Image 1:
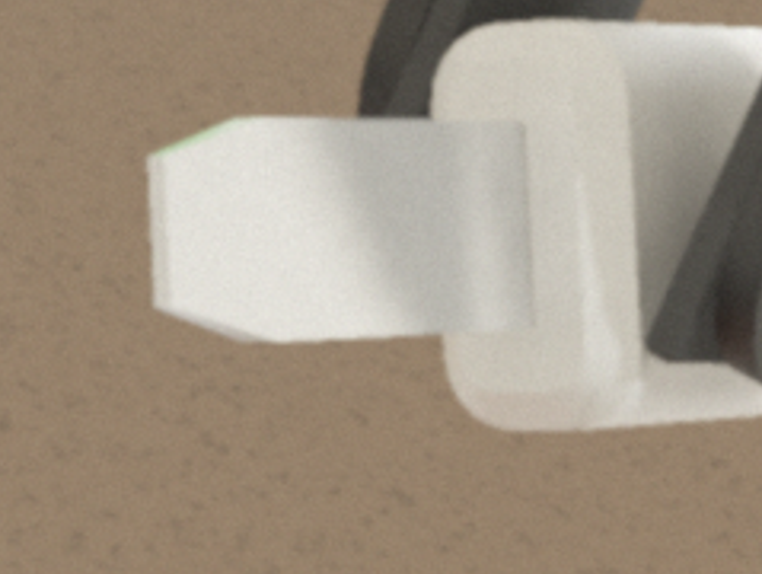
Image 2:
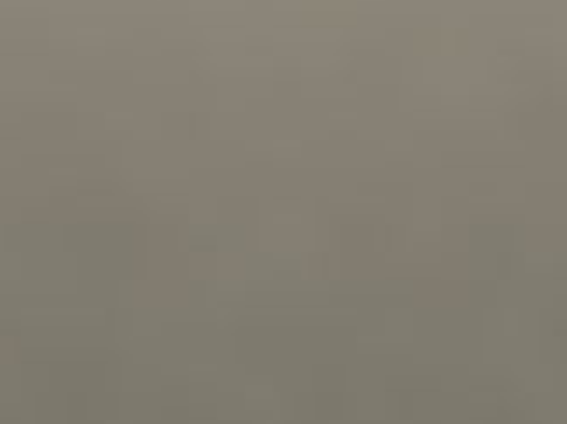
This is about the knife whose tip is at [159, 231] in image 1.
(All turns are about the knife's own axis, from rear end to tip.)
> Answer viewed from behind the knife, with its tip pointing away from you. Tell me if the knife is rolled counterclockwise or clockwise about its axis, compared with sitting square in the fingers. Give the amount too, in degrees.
clockwise, 28.3 deg
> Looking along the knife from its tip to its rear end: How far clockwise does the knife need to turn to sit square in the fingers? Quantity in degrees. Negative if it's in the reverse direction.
28.3
